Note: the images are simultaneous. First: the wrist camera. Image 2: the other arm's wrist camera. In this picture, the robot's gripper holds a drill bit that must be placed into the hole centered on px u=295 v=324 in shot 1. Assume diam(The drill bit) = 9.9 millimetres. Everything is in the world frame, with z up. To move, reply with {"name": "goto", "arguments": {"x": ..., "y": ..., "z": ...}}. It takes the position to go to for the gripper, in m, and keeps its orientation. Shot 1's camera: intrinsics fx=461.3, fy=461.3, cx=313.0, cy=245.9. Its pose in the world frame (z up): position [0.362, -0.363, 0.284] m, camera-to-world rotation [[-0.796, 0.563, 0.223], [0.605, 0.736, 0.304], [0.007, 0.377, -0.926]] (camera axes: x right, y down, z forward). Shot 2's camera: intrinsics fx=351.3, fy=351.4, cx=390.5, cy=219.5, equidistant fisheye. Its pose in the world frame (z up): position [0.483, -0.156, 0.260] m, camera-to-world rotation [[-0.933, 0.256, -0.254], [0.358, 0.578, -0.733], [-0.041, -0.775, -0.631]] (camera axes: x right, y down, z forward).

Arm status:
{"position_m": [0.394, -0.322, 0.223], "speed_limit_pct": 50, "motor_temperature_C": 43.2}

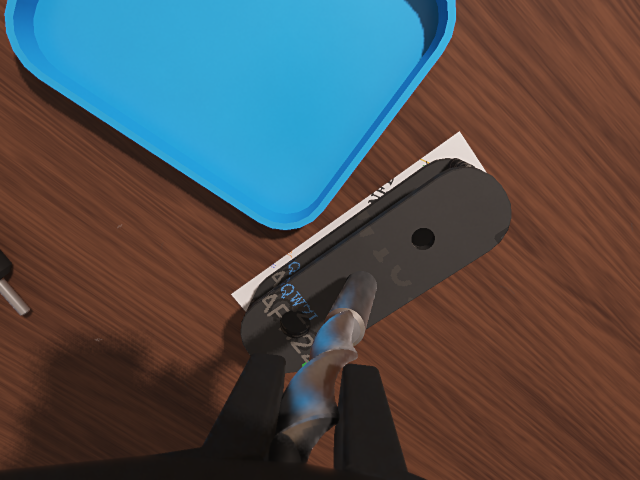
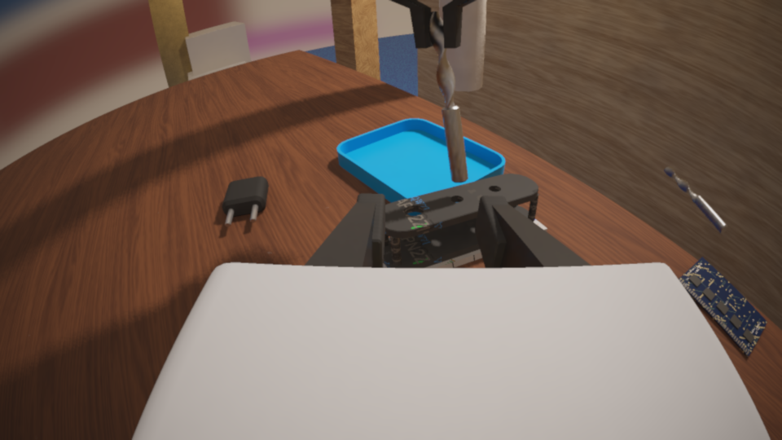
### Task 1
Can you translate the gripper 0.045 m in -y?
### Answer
{"name": "goto", "arguments": {"x": 0.394, "y": -0.367, "z": 0.223}}

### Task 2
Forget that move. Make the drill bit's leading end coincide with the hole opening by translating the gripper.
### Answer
{"name": "goto", "arguments": {"x": 0.424, "y": -0.319, "z": 0.213}}
